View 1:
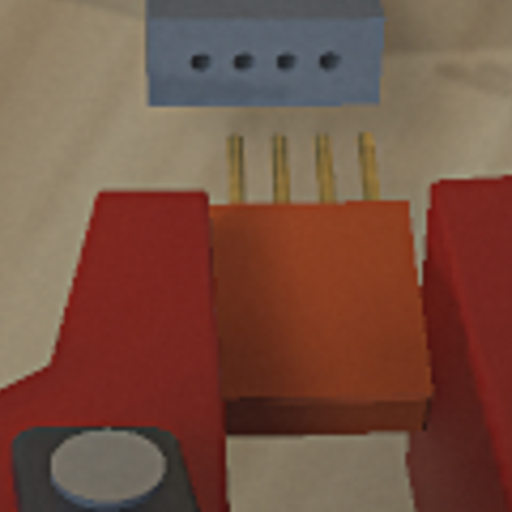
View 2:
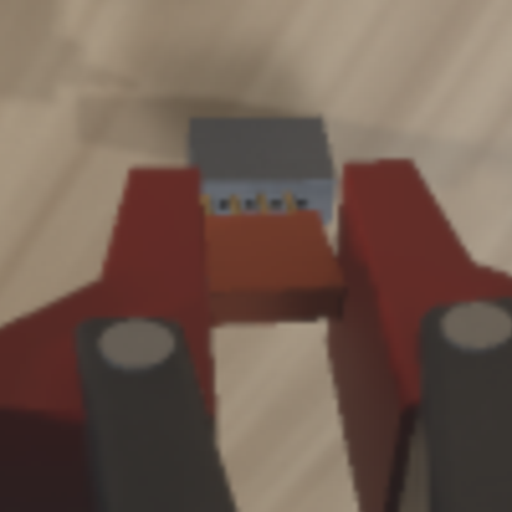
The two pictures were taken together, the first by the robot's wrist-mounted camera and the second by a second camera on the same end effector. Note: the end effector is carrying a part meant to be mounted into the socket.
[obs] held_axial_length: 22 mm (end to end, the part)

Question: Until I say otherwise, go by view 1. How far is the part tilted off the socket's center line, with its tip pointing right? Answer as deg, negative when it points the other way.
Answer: 3
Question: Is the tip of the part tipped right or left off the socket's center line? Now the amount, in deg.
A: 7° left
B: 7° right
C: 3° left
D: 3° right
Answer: D
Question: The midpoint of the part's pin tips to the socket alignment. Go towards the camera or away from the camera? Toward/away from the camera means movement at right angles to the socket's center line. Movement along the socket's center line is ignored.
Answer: Towards
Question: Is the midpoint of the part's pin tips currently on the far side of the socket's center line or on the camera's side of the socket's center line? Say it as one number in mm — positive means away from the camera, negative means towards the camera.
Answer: 3.9
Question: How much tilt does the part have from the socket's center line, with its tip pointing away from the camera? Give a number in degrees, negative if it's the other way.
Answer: -13
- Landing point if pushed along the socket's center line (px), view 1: (295, 113)
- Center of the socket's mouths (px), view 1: (265, 63)
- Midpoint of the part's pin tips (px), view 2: (247, 197)
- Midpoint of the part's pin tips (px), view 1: (300, 139)
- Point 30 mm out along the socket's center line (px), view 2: (291, 425)
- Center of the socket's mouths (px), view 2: (262, 204)
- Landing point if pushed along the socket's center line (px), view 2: (244, 177)
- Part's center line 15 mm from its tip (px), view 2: (265, 270)
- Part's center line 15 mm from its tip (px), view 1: (313, 327)
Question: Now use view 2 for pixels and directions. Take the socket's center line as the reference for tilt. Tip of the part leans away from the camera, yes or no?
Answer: Yes
